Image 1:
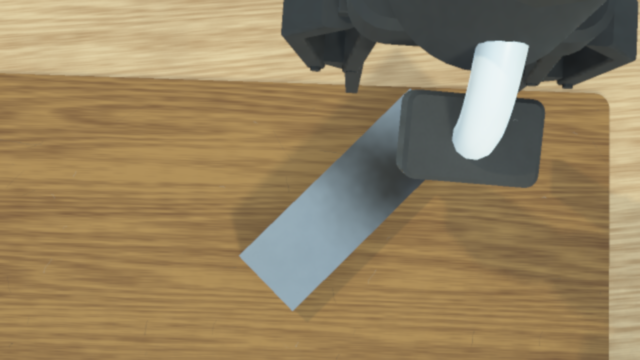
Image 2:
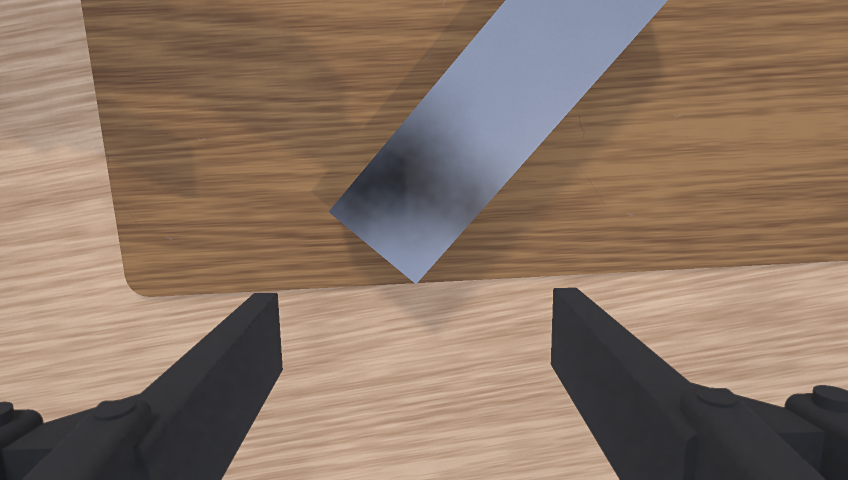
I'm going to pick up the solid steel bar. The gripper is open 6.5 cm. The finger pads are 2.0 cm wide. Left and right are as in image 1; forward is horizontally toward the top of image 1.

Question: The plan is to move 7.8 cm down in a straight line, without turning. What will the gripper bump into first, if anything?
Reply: Nothing
